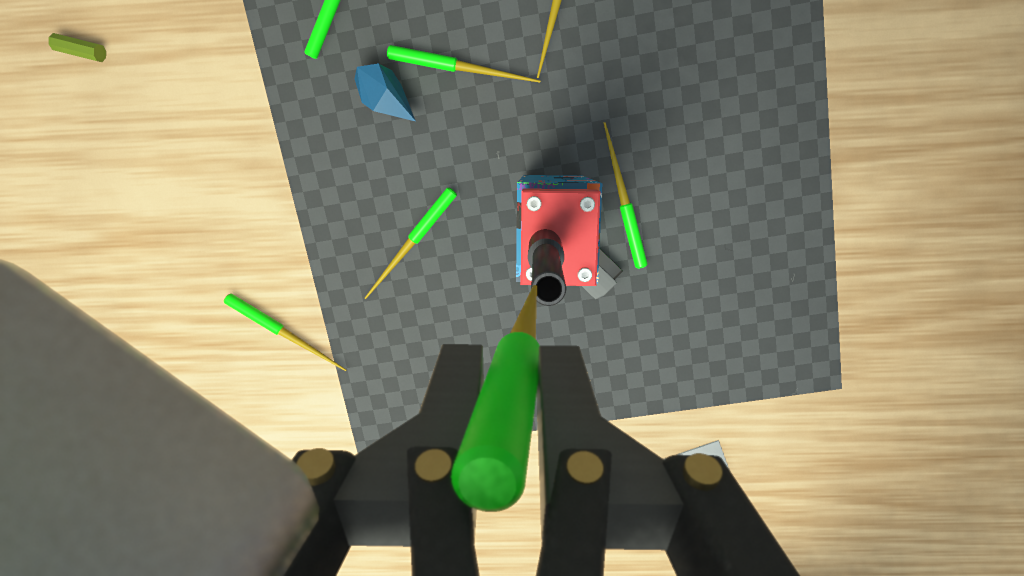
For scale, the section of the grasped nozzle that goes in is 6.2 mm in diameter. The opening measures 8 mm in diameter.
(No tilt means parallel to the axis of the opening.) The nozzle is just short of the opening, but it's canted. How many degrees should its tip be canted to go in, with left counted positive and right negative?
+3°
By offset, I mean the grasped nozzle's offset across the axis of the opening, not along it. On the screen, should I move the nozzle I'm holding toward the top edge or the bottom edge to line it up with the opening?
bottom
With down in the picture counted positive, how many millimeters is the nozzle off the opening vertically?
-2.1 mm
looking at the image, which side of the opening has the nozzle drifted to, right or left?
left
